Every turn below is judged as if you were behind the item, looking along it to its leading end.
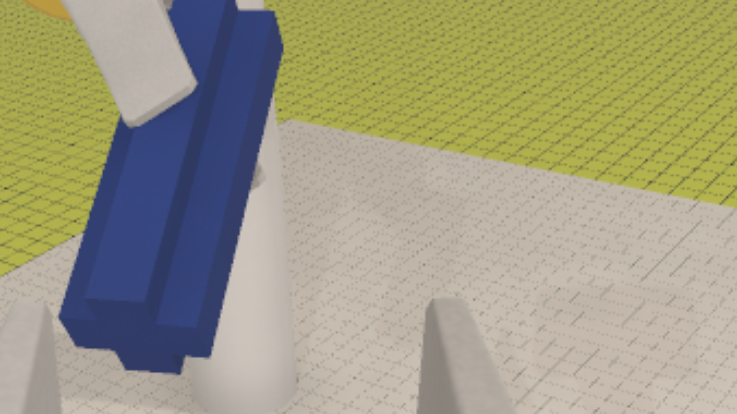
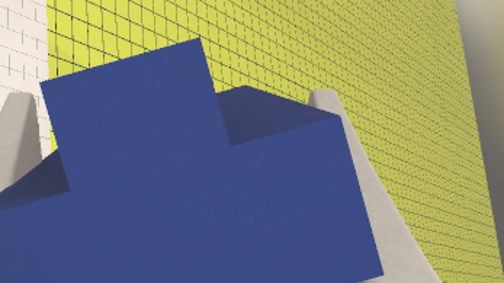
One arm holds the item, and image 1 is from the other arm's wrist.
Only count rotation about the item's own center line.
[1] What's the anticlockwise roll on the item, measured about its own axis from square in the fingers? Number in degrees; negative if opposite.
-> 15
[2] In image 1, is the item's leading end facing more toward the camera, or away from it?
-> toward
